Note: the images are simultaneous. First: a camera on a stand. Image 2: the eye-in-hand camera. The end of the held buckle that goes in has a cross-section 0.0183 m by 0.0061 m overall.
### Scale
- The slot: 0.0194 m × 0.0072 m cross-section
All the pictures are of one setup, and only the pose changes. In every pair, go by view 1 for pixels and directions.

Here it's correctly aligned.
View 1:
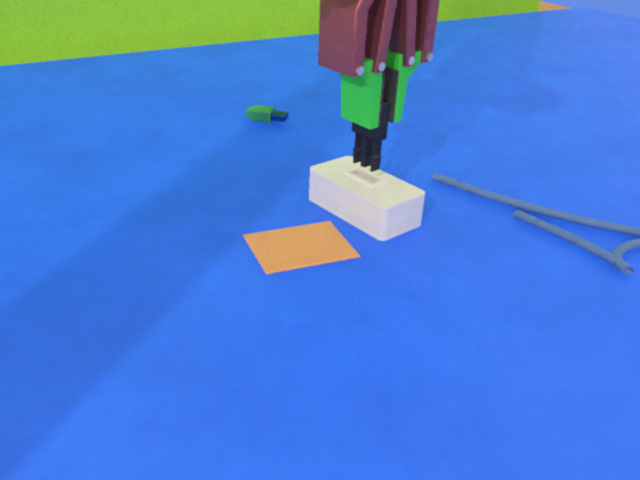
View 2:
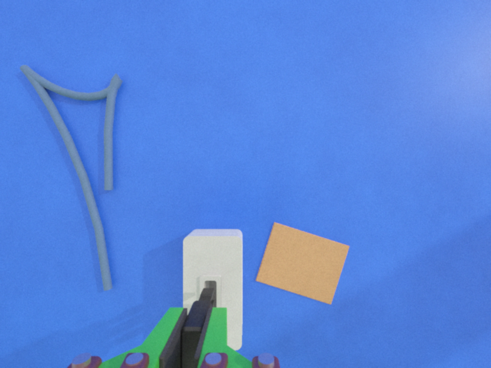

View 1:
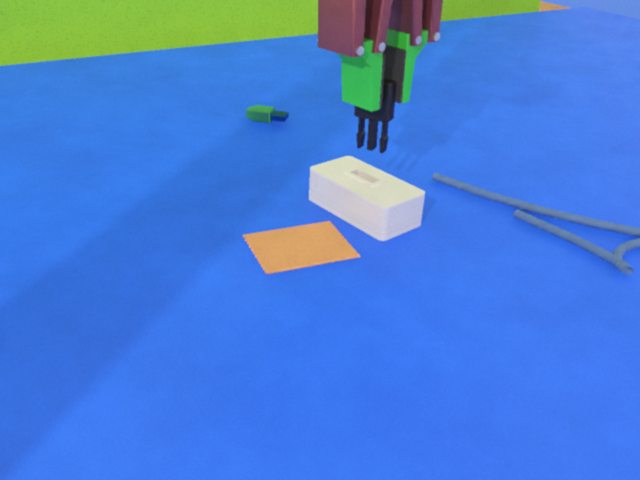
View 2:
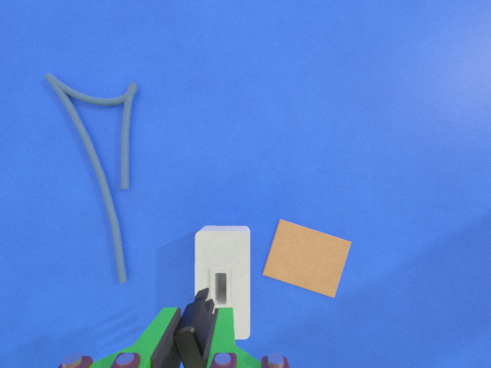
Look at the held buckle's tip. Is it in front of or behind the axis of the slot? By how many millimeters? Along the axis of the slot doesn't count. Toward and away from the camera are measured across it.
4.5 mm behind

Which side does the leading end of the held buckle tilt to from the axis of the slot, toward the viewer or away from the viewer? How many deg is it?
0°

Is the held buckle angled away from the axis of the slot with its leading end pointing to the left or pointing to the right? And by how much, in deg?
1° right

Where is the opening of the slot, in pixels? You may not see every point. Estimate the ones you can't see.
x=365, y=176

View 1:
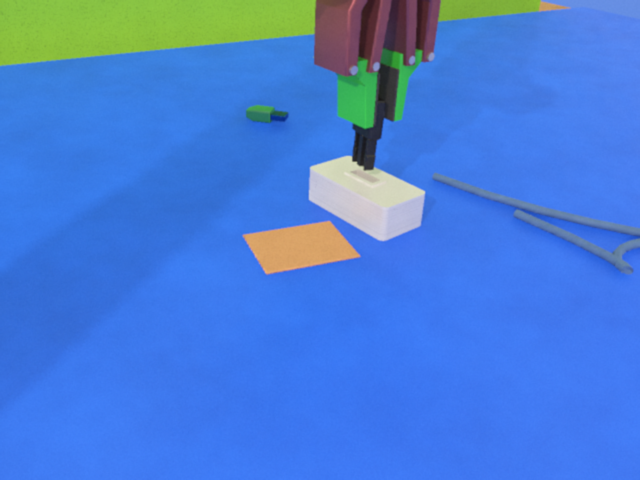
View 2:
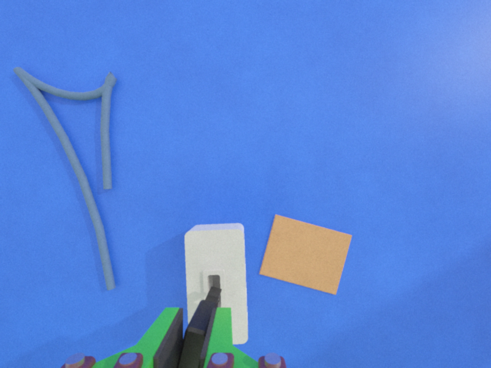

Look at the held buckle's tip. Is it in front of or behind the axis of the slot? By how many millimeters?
2.1 mm behind

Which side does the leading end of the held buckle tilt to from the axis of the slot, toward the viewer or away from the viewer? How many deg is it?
4° toward

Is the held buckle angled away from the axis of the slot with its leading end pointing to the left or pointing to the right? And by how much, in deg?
2° left

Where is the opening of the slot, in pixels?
x=365, y=176

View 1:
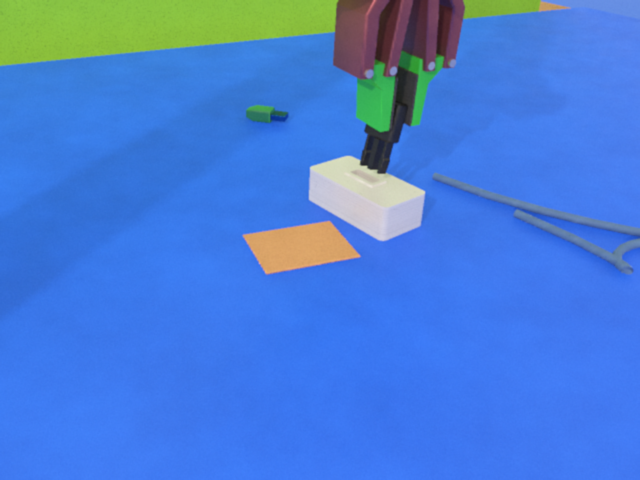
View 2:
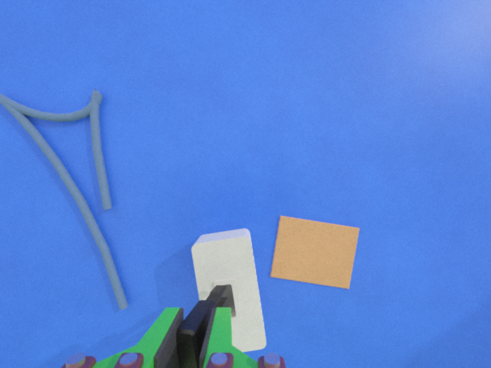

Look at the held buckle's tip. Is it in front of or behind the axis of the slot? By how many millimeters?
1.8 mm in front

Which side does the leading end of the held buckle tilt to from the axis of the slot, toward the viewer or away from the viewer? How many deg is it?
11° toward

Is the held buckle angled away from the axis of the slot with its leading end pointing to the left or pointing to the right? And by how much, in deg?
9° left

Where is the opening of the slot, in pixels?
x=365, y=176

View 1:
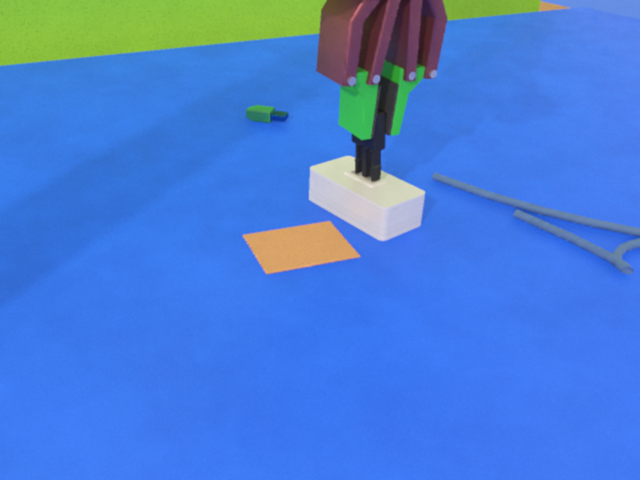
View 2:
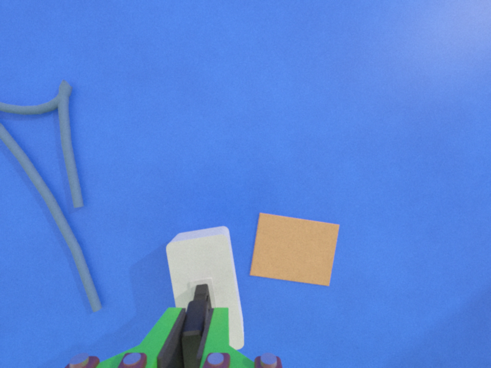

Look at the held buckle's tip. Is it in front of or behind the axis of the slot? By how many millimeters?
1.3 mm in front

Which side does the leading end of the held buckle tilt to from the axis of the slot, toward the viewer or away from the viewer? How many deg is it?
0°

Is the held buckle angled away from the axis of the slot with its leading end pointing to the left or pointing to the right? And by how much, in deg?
4° right

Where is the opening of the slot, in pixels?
x=365, y=176

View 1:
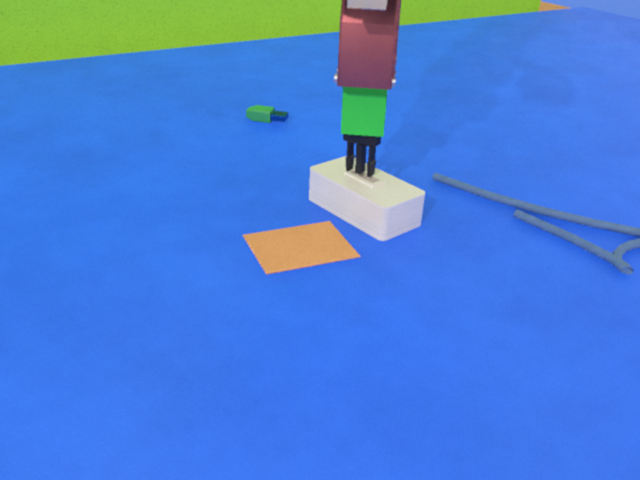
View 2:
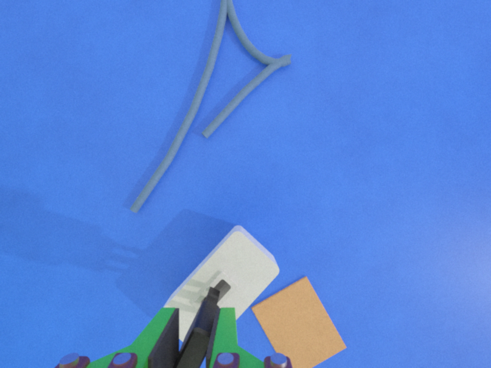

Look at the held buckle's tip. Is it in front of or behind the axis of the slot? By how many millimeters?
3.6 mm behind

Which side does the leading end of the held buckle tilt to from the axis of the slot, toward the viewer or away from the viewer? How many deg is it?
1° toward

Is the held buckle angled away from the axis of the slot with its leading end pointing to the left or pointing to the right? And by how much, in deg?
2° right

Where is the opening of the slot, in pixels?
x=365, y=176
